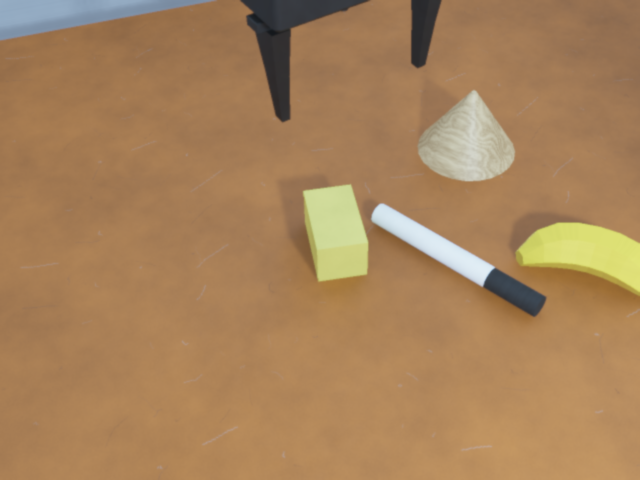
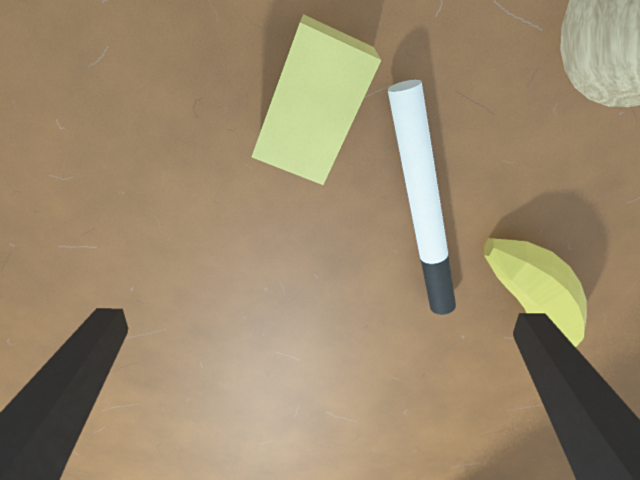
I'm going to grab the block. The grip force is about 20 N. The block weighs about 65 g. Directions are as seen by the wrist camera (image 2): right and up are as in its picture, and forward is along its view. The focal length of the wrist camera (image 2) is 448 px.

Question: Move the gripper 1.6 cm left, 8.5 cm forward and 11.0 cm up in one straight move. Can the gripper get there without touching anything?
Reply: Yes

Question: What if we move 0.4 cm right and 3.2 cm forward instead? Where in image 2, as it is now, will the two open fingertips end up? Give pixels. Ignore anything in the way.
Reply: (184, 300) and (483, 303)

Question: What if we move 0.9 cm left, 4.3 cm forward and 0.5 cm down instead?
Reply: (156, 310) and (432, 313)

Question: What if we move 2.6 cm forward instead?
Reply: (164, 302) and (476, 306)

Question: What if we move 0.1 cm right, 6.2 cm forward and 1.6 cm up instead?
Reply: (199, 247) and (444, 249)

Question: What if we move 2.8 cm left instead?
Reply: (6, 318) and (396, 322)

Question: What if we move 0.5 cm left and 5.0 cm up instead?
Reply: (103, 103) and (493, 107)

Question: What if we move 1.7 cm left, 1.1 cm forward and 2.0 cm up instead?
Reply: (77, 232) and (428, 236)
